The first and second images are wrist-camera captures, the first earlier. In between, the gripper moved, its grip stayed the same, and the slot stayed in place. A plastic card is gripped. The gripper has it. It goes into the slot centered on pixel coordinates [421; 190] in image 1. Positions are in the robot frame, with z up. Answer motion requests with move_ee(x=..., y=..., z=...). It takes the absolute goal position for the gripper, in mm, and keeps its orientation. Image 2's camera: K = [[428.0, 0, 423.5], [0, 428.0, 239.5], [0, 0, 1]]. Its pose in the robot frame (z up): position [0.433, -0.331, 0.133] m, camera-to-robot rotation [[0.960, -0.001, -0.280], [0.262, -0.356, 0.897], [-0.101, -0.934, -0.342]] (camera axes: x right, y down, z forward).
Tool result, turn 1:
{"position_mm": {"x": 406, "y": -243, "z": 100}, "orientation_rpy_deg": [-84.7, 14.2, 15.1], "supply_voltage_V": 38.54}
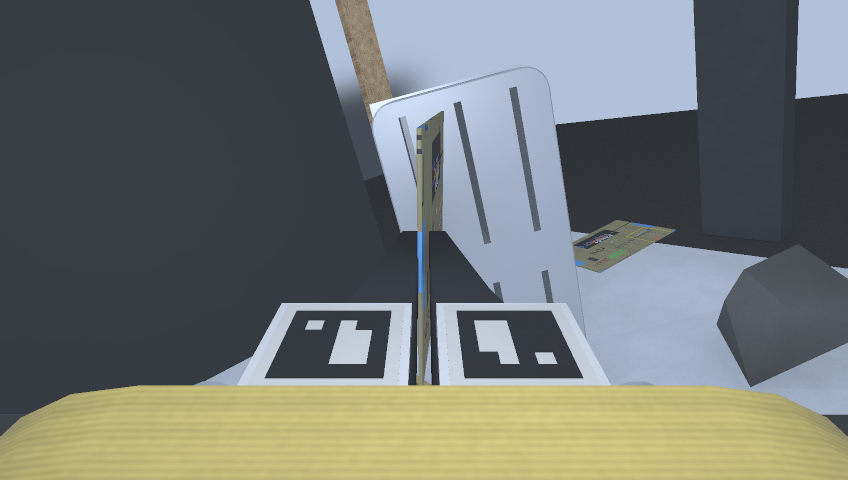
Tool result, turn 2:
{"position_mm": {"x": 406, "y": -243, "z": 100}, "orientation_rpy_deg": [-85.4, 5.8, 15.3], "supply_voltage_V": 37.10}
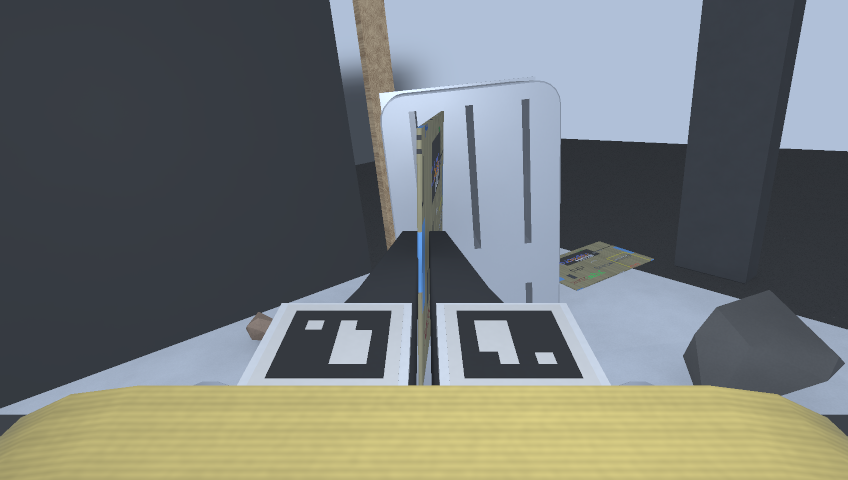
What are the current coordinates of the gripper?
{"x": 406, "y": -243, "z": 100}
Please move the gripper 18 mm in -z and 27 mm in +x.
move_ee(x=433, y=-243, z=82)
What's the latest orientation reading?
[-85.4, 5.8, 15.3]
